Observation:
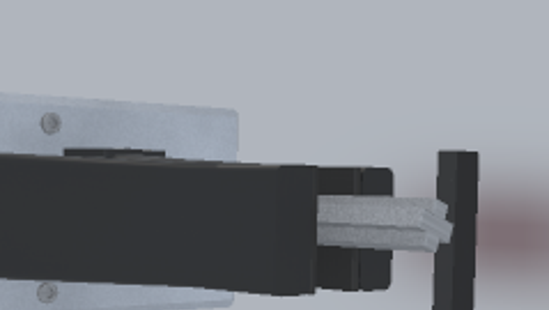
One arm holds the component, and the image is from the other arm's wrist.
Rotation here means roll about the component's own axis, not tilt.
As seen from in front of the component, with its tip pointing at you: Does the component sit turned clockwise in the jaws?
Yes
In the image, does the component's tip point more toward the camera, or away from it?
Toward
